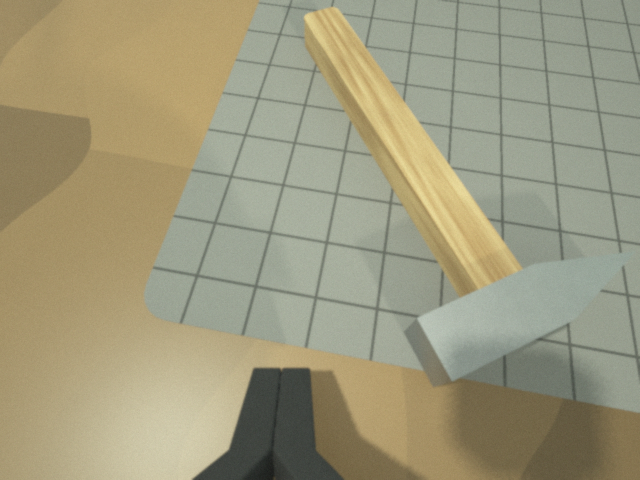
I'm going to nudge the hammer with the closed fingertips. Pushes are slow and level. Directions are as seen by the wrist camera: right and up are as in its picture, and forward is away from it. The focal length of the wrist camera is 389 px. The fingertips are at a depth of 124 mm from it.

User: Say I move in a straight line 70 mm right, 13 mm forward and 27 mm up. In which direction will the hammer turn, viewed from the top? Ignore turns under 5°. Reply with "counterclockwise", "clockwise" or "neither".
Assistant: neither
